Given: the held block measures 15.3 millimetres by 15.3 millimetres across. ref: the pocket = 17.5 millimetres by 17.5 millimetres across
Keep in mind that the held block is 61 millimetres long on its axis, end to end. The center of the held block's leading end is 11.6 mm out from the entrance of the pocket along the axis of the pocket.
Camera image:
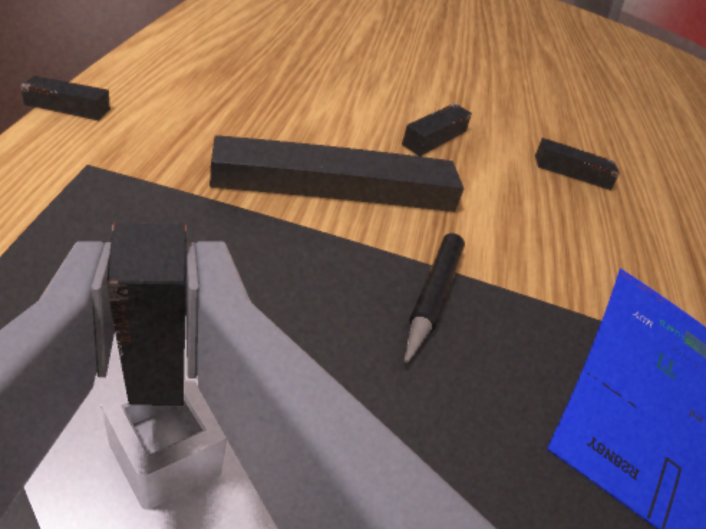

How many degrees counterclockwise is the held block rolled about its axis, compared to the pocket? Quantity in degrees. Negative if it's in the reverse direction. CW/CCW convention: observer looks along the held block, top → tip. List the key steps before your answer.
Across its tip, its midline runs from [131, 380] to [182, 381]
Matched to the pocket, that would run from [134, 391] to [179, 371]
So it's rolled about 28° clockwise
Answer: -28

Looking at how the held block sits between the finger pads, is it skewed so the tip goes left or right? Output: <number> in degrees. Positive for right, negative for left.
0

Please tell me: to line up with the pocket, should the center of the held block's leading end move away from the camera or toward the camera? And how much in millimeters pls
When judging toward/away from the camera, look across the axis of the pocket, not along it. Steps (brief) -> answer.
Tip at [156, 381], pocket at [162, 417]
Gap along the axis ≈ 11.6 mm
Pushed straight in, it lands at [157, 402]
Its miss has a component of 16.0 px away from the camera
Scale that way ≈ 2.85 px/mm
Offset = 16.0 / 2.85 = 5.6 mm
Answer: toward, 5.6 mm

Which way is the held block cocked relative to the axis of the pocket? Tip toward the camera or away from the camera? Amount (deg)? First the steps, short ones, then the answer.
Tip at [156, 381]
50 mm back along its center line: [149, 281]
If it were straight, that would be at [151, 257]
The difference has a component of 22.4 px toward the camera
At about 3.31 px/mm, that's 22.4 / 3.31 = 6.8 mm
Its top leans asin(6.8 / 50) = 8° that way, so its tip points away from the camera
Answer: away, 8 degrees

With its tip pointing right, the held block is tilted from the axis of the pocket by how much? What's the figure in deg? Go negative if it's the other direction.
1

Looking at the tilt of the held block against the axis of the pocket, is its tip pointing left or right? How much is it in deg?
right, 1 degree

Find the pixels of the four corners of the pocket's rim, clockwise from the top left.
[123, 406], [175, 385], [202, 428], [149, 453]
